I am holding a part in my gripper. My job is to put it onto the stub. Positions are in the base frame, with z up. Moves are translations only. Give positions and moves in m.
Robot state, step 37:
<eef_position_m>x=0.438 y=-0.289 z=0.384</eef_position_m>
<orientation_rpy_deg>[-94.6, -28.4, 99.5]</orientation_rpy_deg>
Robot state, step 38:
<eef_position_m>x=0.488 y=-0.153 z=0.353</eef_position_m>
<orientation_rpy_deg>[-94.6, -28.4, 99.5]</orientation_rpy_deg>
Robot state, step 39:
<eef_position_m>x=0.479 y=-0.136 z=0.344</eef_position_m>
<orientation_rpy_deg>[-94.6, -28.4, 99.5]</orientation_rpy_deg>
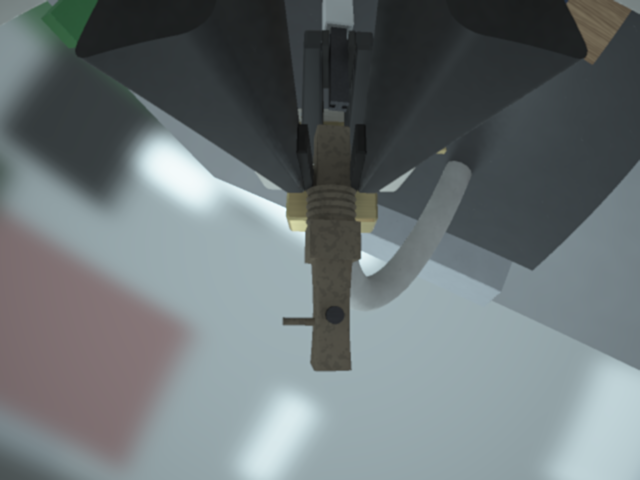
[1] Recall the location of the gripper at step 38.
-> x=0.488 y=-0.153 z=0.353
